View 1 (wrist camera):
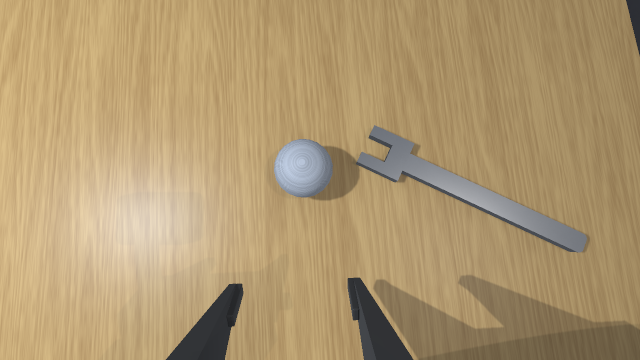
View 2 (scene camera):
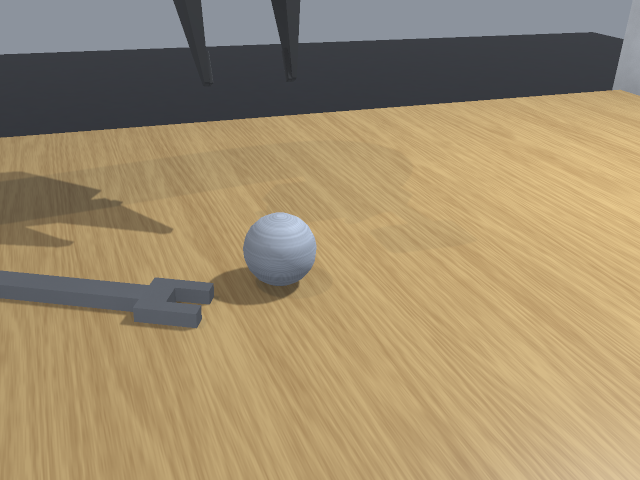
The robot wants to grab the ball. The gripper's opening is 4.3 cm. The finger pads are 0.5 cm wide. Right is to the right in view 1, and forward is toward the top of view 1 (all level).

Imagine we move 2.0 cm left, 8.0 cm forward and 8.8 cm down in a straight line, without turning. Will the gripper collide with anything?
Yes.
